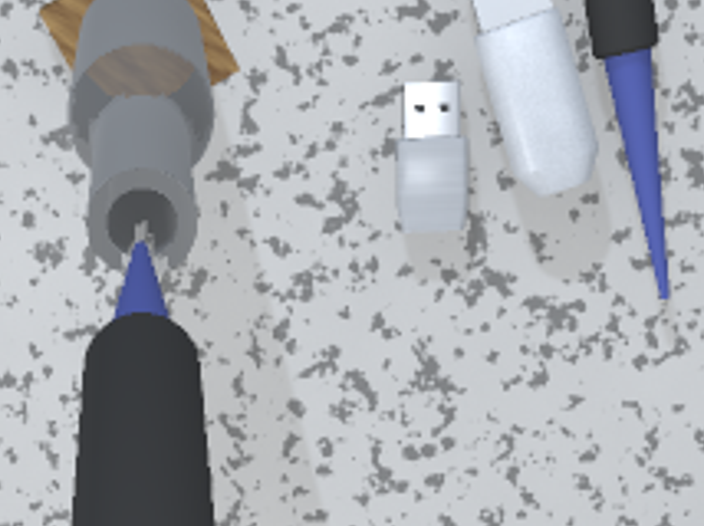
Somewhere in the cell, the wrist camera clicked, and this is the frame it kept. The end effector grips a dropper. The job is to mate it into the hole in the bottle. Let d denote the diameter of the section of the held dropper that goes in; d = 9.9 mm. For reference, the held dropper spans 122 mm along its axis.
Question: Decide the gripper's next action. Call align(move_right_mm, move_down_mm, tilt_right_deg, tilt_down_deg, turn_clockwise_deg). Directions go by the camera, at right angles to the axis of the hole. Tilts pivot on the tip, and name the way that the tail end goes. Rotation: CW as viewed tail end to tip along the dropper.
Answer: align(0.2, -2.6, 0, 0, 0)

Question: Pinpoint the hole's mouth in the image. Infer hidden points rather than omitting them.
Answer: (142, 223)

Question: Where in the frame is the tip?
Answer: (140, 247)

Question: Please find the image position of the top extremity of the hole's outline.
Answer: (142, 188)

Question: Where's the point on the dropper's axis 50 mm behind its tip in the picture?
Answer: (141, 357)

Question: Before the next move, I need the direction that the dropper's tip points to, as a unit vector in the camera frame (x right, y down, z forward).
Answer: [0.03, -0.42, 0.91]

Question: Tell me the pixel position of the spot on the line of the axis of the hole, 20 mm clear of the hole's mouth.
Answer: (142, 261)

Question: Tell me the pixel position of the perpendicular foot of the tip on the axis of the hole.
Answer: (142, 229)

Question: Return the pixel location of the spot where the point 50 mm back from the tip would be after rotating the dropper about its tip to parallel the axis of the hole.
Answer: (141, 357)
